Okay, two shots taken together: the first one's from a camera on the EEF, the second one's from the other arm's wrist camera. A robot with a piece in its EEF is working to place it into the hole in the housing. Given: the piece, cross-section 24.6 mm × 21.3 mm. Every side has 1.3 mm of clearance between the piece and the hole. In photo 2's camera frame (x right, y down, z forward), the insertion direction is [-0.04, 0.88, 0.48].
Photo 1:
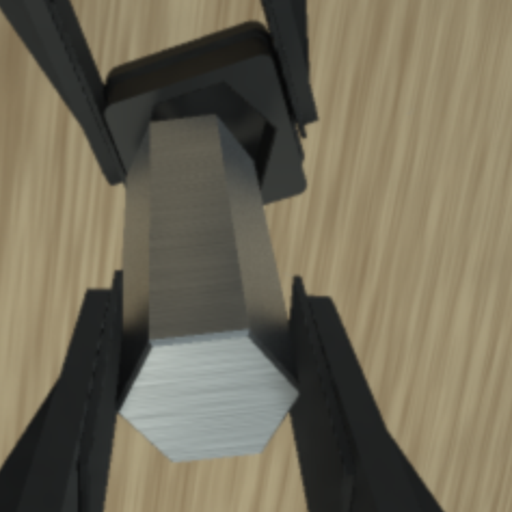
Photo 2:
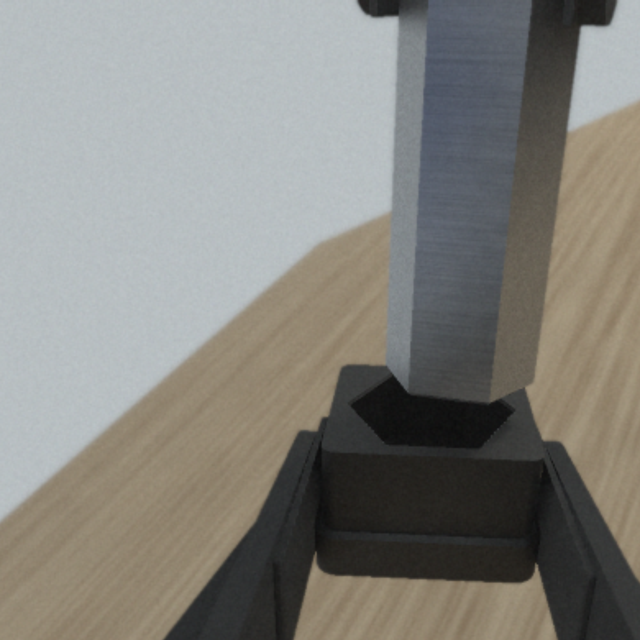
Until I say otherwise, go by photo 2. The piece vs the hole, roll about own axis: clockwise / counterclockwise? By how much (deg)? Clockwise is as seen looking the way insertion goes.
Clockwise, 11 degrees

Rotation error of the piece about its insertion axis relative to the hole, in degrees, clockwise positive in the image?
+11

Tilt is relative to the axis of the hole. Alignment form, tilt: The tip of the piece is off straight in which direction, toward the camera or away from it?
The tip is off straight by 6° toward the camera.
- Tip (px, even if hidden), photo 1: (189, 167)
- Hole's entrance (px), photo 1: (207, 150)
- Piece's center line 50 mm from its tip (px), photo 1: (202, 325)
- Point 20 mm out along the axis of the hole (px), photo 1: (211, 190)
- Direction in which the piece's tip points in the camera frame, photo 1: [0.00, -0.55, 0.84]
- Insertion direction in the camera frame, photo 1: [0.02, -0.46, 0.89]
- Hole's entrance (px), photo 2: (431, 406)
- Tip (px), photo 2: (457, 376)
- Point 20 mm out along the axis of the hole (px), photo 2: (439, 293)
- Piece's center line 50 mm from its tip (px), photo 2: (486, 30)
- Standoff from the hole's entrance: 6 mm
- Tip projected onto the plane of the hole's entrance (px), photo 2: (455, 407)
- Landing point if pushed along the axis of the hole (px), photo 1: (188, 157)

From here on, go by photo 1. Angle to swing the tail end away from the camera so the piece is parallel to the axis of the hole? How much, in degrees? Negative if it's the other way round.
-6

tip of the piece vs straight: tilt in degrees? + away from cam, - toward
-6°

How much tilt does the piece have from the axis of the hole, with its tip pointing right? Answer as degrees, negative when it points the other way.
-1
